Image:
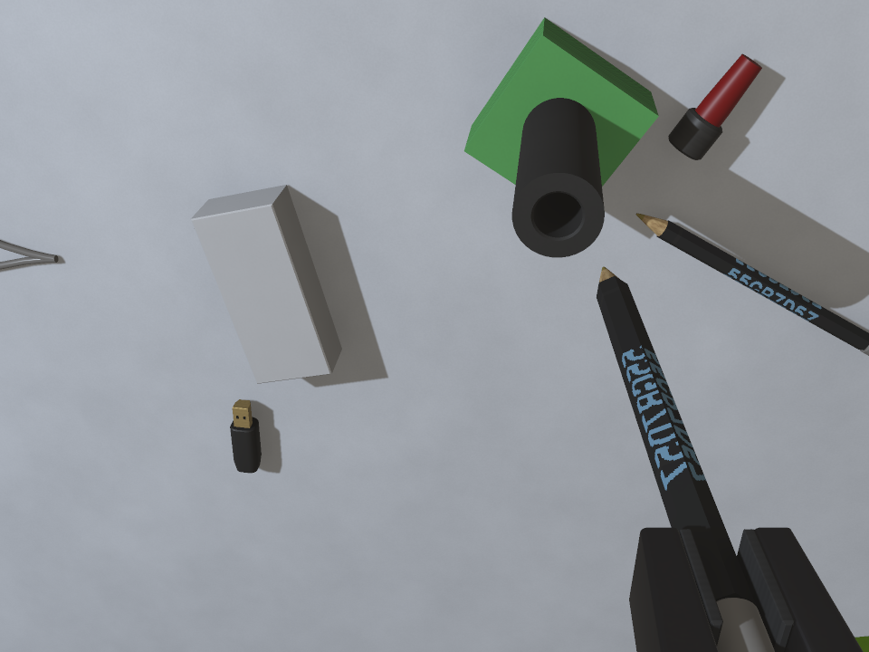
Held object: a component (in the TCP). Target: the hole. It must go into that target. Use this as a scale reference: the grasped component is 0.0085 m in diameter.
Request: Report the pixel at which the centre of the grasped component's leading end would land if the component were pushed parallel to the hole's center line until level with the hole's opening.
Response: (600, 234)

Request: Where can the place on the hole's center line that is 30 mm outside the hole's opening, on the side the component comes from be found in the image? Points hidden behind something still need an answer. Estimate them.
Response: (557, 262)

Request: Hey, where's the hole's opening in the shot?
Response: (557, 216)

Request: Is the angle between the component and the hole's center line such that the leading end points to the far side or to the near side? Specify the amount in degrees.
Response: near side, 1°

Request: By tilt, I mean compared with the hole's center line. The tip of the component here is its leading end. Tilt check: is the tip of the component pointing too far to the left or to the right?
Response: left

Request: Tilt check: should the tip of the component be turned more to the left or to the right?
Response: right

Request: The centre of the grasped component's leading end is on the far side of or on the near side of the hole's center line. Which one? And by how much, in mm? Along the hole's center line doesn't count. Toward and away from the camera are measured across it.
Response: far side, 6.6 mm

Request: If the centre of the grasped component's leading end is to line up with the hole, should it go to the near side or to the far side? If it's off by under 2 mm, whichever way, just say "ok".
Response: near side

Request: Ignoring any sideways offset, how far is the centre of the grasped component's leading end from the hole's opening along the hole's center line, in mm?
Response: 21.1 mm

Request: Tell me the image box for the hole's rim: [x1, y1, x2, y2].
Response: [533, 193, 582, 238]

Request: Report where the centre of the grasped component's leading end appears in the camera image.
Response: (603, 267)

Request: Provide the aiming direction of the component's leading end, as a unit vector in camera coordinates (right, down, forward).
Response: [0.00, -0.52, 0.86]

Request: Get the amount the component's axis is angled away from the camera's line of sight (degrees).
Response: 29°
